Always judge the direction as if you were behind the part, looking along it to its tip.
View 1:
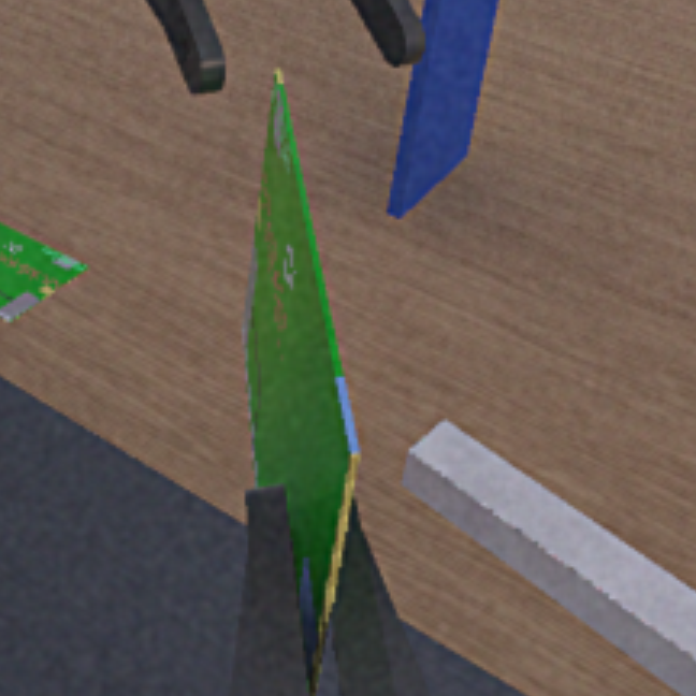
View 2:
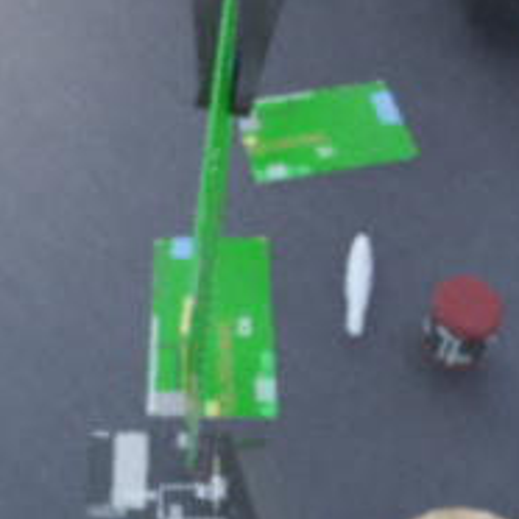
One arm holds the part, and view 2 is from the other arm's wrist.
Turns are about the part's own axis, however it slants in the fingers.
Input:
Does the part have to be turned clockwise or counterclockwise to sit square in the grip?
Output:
Counterclockwise
